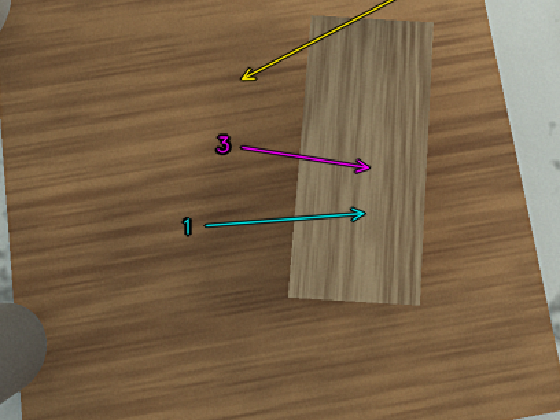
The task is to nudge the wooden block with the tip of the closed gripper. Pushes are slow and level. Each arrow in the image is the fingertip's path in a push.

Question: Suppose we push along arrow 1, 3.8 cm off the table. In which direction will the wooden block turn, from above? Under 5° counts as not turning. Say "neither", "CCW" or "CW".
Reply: CCW
